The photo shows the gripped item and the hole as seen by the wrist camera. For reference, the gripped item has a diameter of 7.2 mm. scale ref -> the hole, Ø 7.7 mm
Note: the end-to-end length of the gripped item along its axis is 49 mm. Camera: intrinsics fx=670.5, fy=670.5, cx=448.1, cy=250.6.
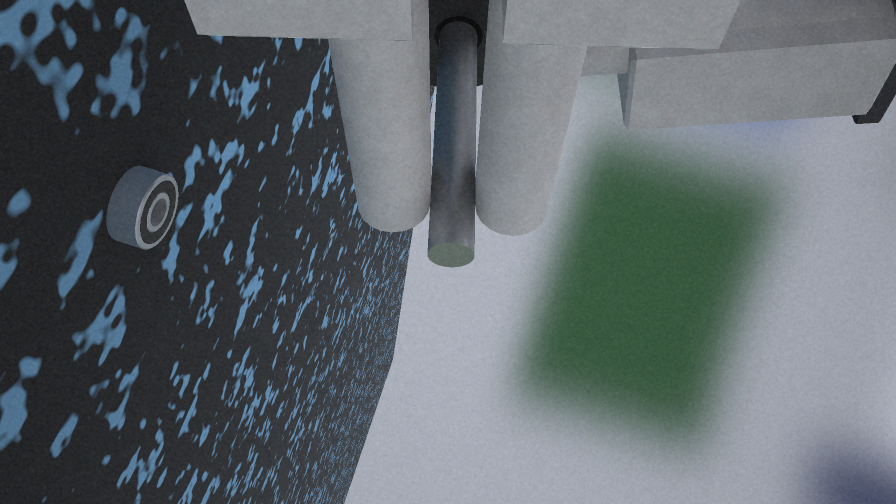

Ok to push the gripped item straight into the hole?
Yes. It's lined up and straight, so slide it straight in.
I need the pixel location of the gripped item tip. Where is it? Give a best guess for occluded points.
(458, 36)
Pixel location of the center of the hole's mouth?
(458, 36)
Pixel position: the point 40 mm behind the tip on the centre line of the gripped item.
(452, 208)
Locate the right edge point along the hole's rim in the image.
(478, 36)
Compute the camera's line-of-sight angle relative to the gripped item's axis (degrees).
41°
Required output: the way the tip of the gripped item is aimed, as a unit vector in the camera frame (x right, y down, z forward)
[0.03, -0.85, 0.52]
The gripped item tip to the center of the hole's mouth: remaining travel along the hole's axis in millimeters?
0.2 mm
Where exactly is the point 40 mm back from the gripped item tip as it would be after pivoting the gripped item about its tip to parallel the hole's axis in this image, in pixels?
(453, 208)
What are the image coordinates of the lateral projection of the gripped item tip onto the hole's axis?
(458, 36)
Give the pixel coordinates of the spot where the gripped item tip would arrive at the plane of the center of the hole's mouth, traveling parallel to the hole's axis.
(458, 36)
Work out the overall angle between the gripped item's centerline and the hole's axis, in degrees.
0°
